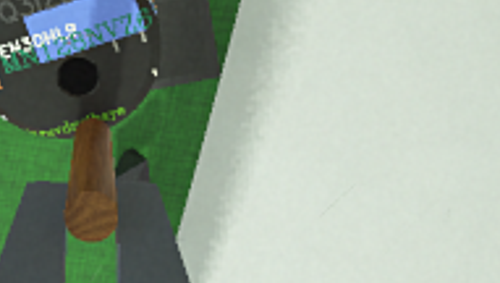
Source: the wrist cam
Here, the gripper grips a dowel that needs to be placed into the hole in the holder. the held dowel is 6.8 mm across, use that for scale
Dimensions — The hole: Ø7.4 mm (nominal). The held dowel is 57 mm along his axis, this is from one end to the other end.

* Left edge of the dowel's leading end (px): (74, 135)
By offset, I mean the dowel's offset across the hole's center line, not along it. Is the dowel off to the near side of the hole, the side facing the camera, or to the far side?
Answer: far
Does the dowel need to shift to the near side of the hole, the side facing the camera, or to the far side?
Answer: near
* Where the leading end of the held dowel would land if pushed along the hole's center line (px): (93, 134)
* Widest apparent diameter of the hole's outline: 41 px
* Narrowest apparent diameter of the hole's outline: 38 px
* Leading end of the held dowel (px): (93, 136)
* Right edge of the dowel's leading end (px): (111, 136)
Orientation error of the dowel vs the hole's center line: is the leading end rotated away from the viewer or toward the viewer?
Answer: Away
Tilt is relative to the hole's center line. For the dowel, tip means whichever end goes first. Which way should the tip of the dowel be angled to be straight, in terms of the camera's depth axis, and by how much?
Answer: Toward the camera, 14°
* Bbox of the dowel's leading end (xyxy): [74, 118, 111, 154]
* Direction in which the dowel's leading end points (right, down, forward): [-0.01, -0.02, 1.00]
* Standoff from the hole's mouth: 1 mm
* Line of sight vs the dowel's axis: 10°
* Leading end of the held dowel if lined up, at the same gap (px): (78, 78)
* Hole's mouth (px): (78, 77)
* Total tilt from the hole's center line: 14°
